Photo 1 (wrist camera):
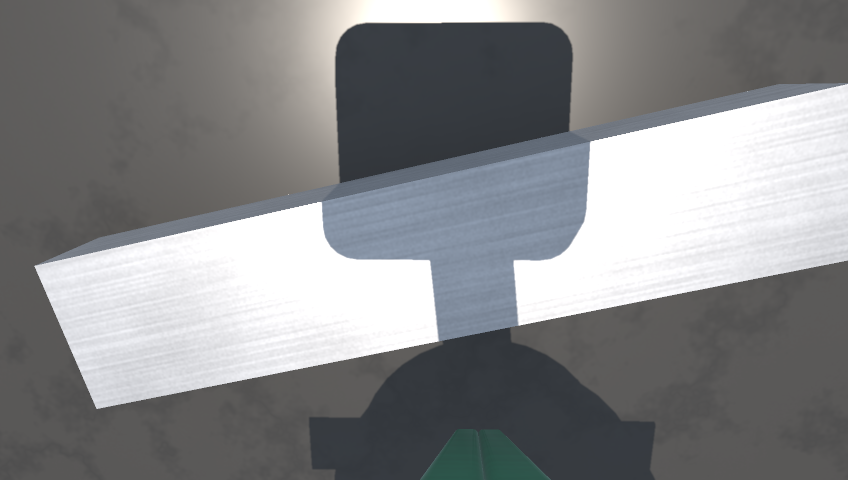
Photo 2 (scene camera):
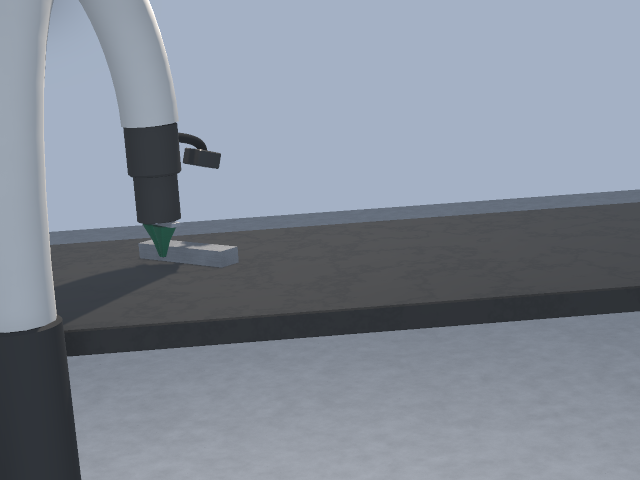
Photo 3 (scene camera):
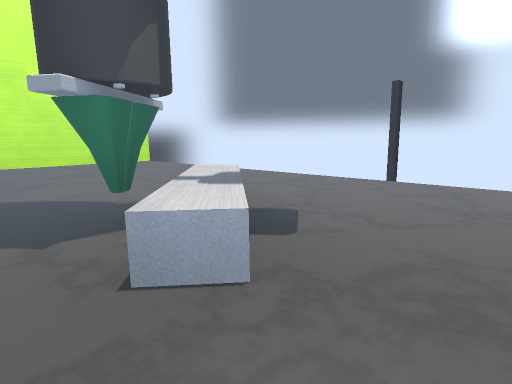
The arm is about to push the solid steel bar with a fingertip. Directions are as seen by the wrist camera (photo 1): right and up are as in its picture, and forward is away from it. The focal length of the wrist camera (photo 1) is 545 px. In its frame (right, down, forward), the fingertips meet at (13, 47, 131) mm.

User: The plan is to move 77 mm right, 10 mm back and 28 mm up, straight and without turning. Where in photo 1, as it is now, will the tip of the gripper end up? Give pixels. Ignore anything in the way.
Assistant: (828, 328)

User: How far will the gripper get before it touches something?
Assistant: All the way
